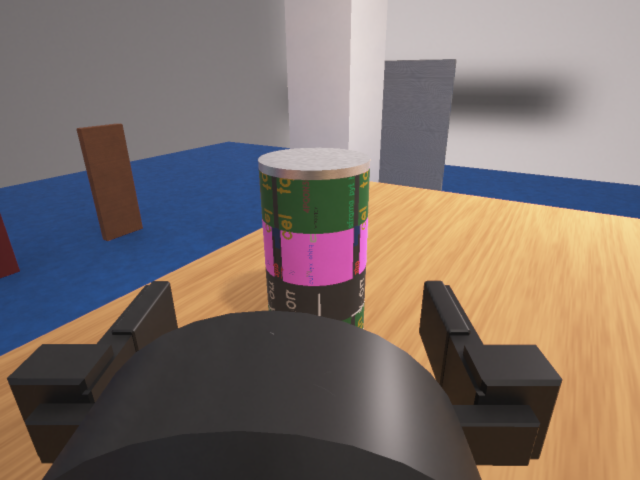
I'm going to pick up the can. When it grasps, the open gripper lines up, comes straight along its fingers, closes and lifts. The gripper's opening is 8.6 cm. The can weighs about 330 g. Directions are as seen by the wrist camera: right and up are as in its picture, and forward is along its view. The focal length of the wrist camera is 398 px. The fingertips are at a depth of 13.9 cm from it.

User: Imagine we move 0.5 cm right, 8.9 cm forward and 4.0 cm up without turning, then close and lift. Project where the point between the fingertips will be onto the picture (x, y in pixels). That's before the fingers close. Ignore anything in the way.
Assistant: (314, 211)

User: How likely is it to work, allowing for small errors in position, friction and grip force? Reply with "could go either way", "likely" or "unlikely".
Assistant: could go either way

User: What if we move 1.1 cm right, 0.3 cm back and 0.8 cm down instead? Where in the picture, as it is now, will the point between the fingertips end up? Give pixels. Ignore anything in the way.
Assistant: (328, 331)

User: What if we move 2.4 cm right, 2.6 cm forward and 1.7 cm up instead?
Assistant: (359, 255)

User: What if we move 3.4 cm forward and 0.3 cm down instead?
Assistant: (301, 300)

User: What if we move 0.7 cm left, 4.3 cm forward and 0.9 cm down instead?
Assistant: (287, 311)

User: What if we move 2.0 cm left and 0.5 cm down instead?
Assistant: (239, 320)

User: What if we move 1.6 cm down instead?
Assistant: (296, 353)

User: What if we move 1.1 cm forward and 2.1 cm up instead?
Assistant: (299, 247)

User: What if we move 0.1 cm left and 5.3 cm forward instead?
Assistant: (301, 288)
